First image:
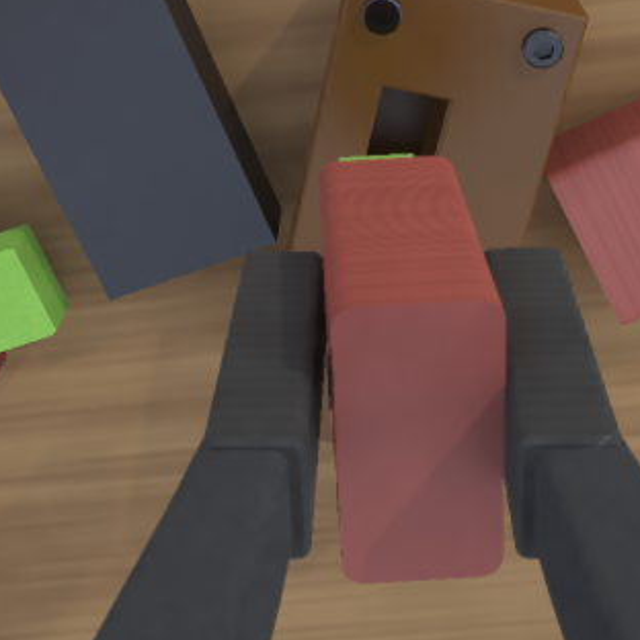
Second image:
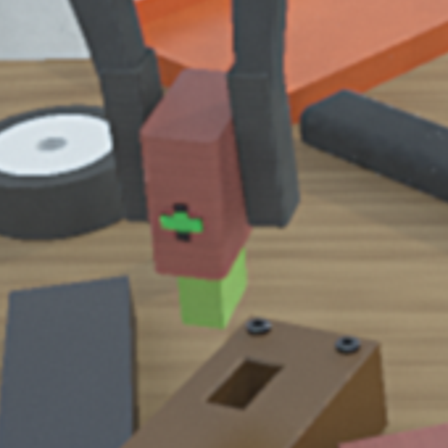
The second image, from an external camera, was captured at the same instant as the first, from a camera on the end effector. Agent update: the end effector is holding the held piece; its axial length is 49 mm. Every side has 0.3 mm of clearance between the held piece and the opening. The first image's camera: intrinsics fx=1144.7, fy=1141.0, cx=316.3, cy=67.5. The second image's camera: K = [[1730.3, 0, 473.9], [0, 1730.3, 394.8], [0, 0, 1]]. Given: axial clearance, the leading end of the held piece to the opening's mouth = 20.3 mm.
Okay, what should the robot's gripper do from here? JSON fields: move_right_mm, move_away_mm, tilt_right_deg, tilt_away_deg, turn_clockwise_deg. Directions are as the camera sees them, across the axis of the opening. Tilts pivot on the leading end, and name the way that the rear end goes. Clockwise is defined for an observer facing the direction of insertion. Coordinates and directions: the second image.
{"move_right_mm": 3.6, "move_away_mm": -0.9, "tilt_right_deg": -4, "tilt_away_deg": 2, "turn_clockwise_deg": 14}
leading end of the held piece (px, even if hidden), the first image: (377, 213)
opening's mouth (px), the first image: (401, 150)
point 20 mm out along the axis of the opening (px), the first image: (405, 209)
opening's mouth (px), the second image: (243, 382)
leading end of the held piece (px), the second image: (214, 305)
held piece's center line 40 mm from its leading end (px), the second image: (202, 141)
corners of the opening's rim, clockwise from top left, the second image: (244, 356), (282, 365), (242, 408), (203, 399)
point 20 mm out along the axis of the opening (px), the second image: (231, 306)
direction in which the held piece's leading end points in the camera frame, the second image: [-0.03, 0.80, 0.60]
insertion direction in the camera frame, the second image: [0.05, 0.82, 0.57]
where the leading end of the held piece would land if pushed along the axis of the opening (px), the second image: (227, 382)
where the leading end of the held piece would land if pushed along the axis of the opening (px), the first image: (377, 153)
